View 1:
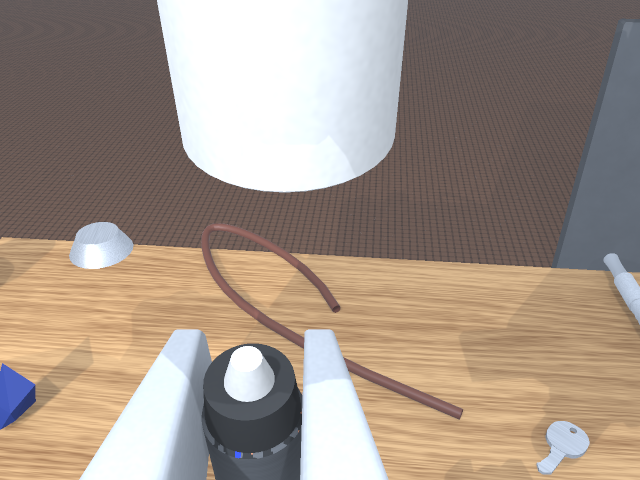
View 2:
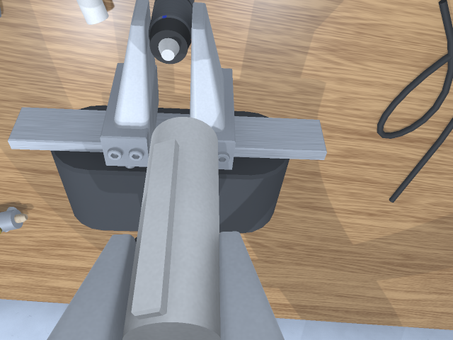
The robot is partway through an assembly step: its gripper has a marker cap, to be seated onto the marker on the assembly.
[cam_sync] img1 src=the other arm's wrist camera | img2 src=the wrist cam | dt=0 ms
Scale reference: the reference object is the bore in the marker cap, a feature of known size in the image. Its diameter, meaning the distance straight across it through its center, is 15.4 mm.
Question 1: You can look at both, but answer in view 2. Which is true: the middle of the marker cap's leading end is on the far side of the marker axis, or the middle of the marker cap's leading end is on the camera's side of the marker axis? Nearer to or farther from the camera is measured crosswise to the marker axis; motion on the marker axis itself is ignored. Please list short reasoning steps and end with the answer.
View 2: leading end at (184, 141), marker at (167, 55)
View 1: leading end at (289, 130), marker at (246, 358)
Let g be the gap along the axis, d the offset away from view 2's camera, and s the offset to the right in view 2
s ≈ 7.5 mm
In view 2 it looks 22.2 mm out along the axis: 0.52 g + 0.85 d - 0.04 s = 22.2
In view 1 it looks 18.7 mm out along the axis: 0.61 g - 0.76 d - 0.23 s = 18.7
Solving: g = 37.7 mm, d = 3.4 mm
So: far side
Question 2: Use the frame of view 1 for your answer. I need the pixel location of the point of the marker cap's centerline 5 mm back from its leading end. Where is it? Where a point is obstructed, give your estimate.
(286, 77)
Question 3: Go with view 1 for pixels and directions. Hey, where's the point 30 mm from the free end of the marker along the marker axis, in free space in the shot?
(221, 176)
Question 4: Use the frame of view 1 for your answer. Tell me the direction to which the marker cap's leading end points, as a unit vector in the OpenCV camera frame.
[0.00, 0.74, 0.67]
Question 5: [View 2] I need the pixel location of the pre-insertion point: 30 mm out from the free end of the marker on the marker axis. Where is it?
(160, 112)
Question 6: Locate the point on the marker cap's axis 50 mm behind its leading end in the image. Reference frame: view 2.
(174, 315)
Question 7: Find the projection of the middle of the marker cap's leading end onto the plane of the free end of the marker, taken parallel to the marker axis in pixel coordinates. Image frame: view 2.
(189, 66)
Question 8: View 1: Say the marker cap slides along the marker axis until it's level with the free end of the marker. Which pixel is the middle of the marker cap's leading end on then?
(299, 382)
